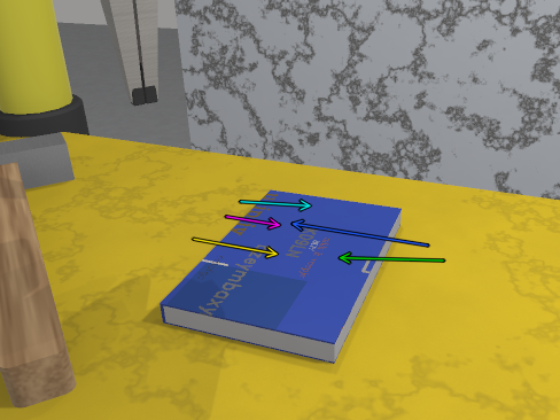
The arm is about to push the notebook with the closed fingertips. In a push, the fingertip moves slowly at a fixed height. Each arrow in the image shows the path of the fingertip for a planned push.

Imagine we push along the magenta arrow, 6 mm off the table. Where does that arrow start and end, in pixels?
From (226, 216) to (278, 225)

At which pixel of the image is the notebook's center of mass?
(295, 259)

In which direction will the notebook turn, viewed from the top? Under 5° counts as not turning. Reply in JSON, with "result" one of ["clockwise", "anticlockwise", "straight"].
{"result": "clockwise"}
